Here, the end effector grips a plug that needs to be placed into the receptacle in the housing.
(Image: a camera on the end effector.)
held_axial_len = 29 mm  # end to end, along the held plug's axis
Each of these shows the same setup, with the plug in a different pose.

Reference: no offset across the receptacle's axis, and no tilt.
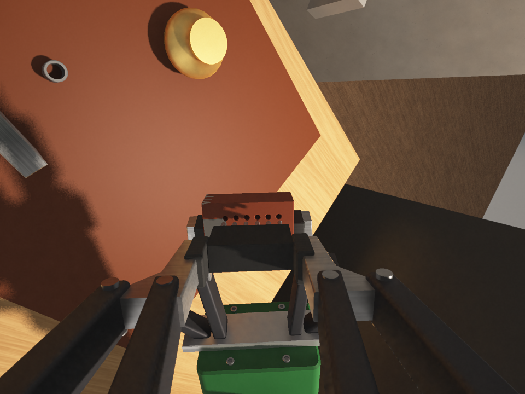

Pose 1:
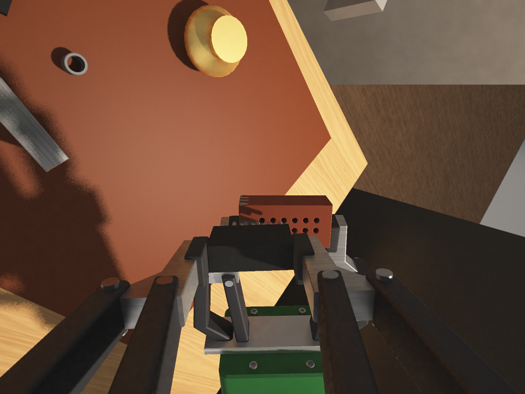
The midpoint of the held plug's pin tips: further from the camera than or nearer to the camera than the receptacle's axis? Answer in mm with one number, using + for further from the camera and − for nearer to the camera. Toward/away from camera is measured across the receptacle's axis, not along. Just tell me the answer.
-2
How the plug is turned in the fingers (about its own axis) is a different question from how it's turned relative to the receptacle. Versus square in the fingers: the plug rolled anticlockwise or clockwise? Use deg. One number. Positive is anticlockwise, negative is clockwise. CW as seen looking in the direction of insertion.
0
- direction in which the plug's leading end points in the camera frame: [-0.02, -0.28, 0.96]
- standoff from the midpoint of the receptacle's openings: 4 mm
